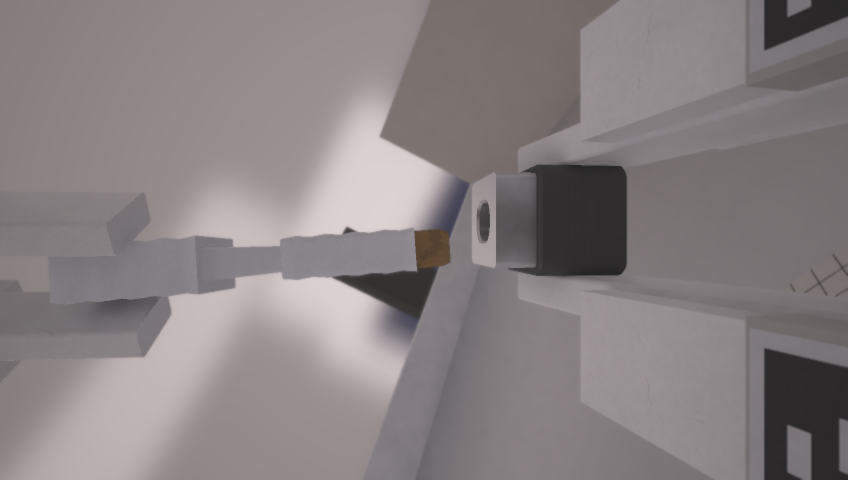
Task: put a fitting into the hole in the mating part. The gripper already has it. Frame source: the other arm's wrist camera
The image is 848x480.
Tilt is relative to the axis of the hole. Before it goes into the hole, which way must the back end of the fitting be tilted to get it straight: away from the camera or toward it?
The back end must be tilted 5° toward the camera.

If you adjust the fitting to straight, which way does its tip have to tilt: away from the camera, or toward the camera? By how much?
Away from the camera, 5 degrees

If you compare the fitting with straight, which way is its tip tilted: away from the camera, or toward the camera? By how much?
Toward the camera, 5 degrees

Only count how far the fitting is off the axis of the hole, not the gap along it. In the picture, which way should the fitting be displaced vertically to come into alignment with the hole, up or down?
Up

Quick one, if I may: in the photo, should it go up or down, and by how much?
Up, 5.0 mm

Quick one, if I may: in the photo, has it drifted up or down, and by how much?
Down, 5.0 mm

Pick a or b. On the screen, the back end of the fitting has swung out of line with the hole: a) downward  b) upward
a

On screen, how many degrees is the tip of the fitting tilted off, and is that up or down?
4°, up
